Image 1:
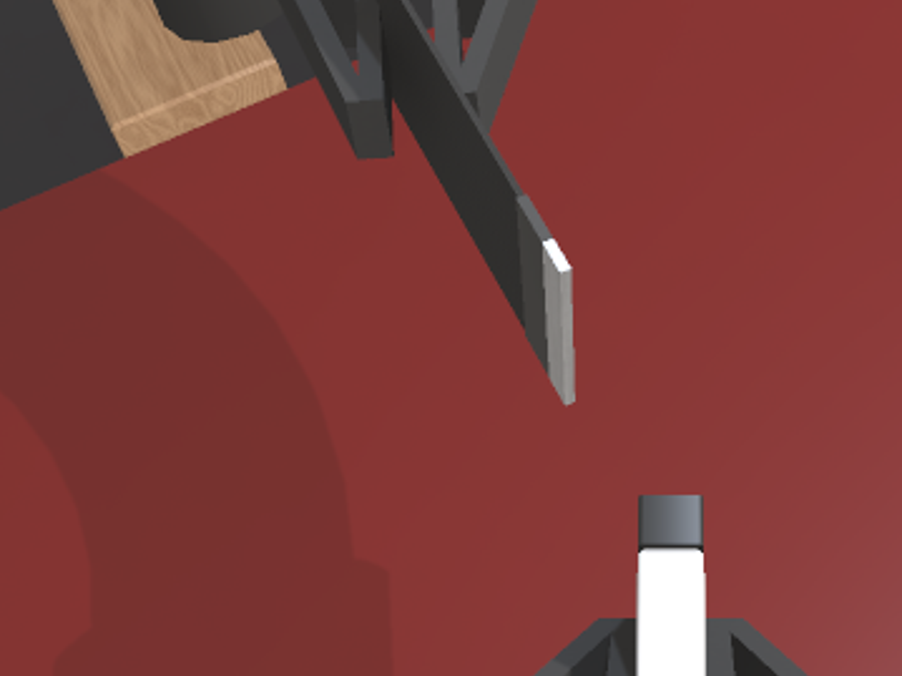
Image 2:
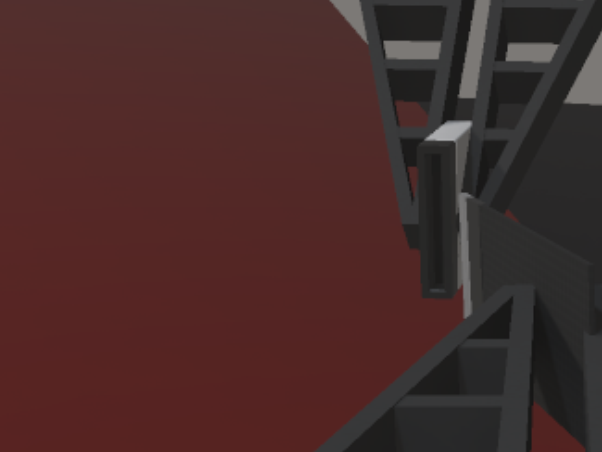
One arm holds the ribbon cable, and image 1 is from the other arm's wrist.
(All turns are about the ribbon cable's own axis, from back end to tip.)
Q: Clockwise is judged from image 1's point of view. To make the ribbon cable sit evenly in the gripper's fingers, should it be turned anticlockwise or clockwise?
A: anticlockwise
